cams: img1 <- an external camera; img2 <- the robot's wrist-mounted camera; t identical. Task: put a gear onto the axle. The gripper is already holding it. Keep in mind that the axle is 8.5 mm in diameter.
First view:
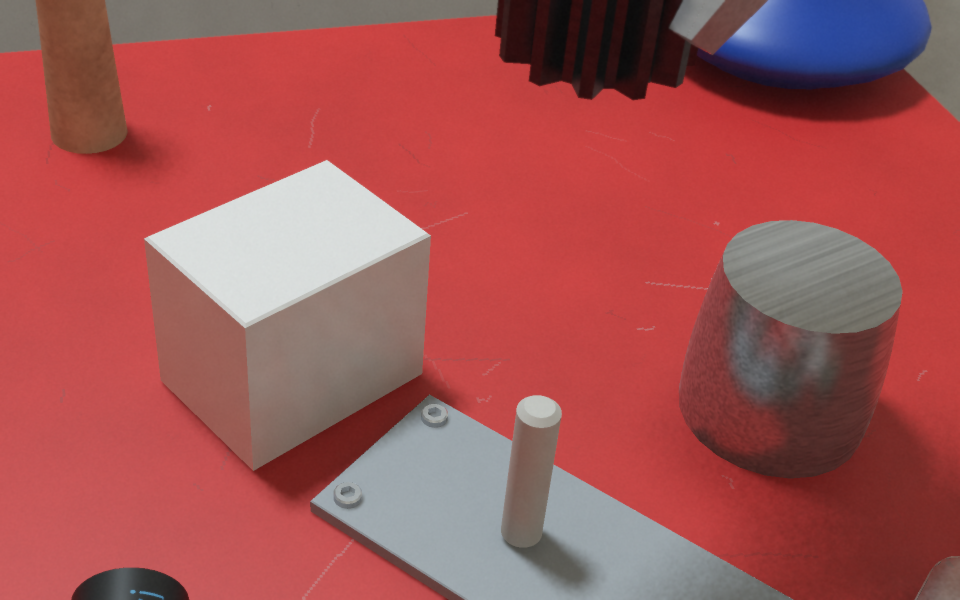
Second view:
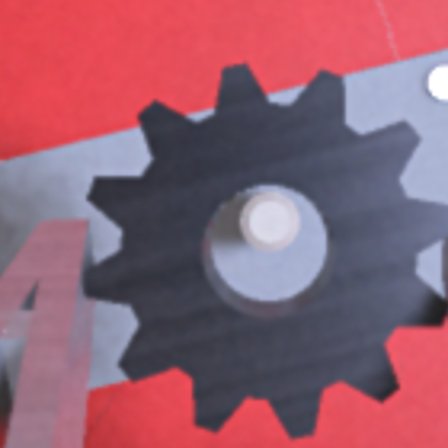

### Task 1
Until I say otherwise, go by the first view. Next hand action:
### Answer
It's lined up and straight, so guide it straight on.
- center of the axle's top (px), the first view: (539, 406)
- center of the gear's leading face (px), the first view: (594, 47)
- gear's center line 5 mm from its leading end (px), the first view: (599, 17)
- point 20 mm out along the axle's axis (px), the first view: (551, 325)
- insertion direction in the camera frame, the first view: [-0.08, 0.76, 0.64]
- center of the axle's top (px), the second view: (270, 221)
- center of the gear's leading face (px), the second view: (268, 243)
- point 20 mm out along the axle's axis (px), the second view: (270, 225)
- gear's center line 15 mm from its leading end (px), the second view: (268, 250)
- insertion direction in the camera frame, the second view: [0.01, -0.03, 1.00]
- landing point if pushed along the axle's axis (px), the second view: (267, 221)
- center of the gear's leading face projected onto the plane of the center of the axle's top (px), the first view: (541, 407)

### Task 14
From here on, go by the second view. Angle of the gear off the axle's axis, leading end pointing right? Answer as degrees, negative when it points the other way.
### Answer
0
